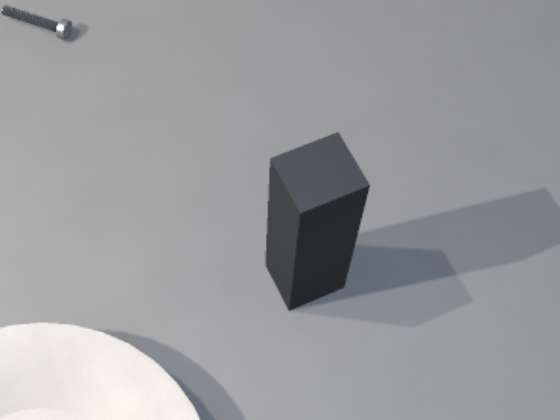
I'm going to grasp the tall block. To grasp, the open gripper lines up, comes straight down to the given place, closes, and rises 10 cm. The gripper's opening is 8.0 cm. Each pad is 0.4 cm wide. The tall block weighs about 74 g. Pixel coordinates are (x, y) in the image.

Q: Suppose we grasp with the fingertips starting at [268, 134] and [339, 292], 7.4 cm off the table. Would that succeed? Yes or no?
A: Yes
